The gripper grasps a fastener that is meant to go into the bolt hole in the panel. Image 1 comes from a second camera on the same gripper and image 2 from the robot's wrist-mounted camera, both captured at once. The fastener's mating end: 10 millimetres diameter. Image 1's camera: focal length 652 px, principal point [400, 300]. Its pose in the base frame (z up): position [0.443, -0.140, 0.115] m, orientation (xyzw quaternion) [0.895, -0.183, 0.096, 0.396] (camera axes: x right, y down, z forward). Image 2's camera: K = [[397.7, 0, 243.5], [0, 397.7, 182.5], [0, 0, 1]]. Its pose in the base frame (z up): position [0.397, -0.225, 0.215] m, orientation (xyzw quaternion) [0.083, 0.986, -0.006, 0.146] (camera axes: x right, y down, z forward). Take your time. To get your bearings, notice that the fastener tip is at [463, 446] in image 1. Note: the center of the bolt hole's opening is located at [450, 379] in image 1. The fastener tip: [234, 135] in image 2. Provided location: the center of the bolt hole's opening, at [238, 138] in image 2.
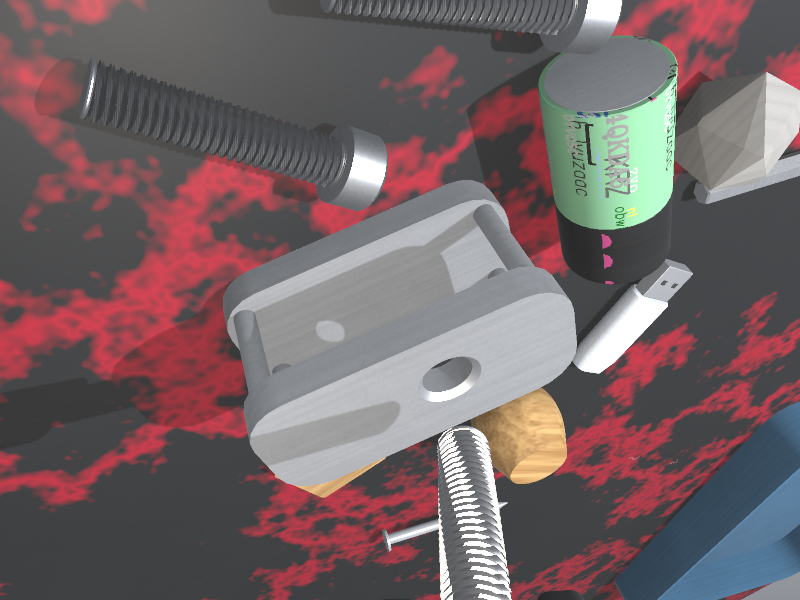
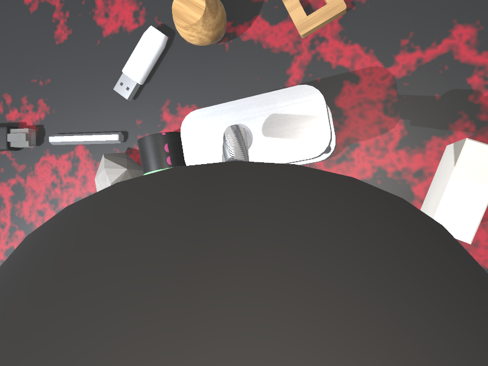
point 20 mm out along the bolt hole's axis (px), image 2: [223, 134]
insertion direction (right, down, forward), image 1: [-0.32, -0.67, 0.67]
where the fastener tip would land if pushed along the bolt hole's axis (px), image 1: [434, 384]
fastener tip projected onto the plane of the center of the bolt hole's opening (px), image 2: [245, 138]
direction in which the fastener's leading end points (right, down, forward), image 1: [0.04, -0.37, 0.93]
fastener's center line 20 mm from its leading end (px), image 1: [469, 518]
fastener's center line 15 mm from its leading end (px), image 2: [235, 148]
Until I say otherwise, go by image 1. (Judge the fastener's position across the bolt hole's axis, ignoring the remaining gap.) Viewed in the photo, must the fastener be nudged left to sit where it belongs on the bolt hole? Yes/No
No
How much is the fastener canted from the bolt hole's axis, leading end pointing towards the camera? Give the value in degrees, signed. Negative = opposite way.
-29
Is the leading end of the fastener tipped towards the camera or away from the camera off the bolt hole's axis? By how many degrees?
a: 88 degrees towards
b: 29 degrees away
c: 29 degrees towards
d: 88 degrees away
b
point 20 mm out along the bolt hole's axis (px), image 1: [489, 461]
